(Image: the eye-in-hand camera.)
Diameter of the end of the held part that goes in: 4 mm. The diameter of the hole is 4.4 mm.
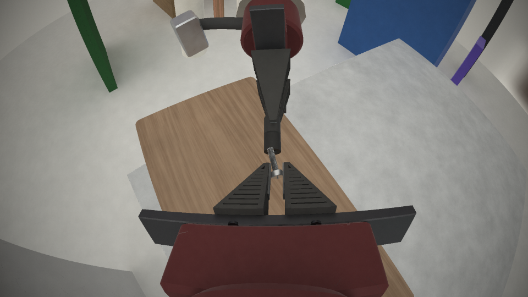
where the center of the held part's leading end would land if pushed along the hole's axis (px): (270, 145)
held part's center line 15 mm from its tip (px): (275, 170)
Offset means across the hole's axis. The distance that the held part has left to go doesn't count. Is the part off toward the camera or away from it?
toward
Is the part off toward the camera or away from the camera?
toward the camera
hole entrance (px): (272, 151)
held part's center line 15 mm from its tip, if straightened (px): (270, 171)
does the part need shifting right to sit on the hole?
yes
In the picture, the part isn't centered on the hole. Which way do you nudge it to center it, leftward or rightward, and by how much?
Rightward, 1.6 mm
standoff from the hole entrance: 2.3 mm
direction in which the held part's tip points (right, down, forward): [-0.22, -0.89, 0.41]
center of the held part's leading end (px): (270, 148)
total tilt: 13.3°
